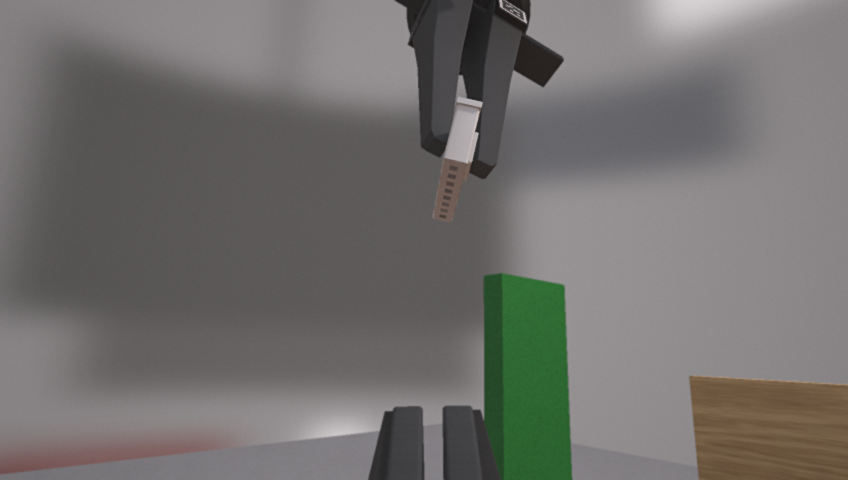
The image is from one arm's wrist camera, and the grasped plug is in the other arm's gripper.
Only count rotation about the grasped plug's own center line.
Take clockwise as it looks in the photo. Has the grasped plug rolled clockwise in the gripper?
No

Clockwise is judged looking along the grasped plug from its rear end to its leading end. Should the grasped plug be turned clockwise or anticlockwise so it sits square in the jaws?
Anticlockwise
